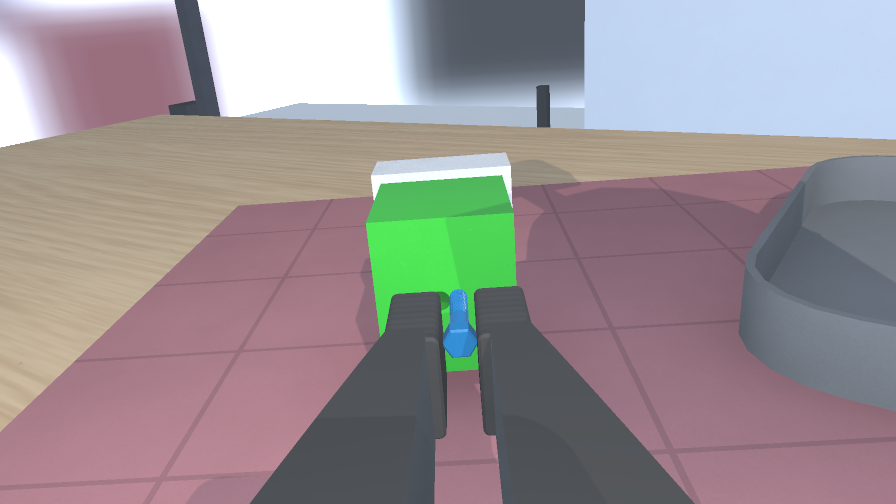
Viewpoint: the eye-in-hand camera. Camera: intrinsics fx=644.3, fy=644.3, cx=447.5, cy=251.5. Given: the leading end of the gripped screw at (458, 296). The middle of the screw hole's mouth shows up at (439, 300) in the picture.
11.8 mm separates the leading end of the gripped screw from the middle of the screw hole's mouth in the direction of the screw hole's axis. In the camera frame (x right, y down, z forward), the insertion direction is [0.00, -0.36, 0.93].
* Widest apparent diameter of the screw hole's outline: 21 px
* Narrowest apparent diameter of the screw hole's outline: 19 px
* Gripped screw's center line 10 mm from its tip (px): (459, 319)
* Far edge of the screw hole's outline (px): (439, 310)
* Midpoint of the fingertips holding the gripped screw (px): (460, 335)
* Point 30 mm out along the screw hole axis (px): (437, 366)
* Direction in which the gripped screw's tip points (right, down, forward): [0.00, -0.40, 0.92]
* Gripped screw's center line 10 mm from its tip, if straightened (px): (459, 317)
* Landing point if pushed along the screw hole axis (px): (457, 275)

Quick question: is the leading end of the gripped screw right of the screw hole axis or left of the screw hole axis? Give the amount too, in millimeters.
Right, 4.3 mm

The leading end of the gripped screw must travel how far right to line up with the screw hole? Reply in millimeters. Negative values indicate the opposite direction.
-4.3

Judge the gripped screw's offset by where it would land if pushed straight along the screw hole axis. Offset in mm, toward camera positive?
6.7 mm

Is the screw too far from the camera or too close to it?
Too close to the camera, by 6.7 mm.

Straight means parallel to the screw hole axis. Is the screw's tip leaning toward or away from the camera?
It's leaning toward the camera.

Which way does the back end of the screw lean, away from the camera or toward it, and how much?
Away from the camera, 2.3 degrees.
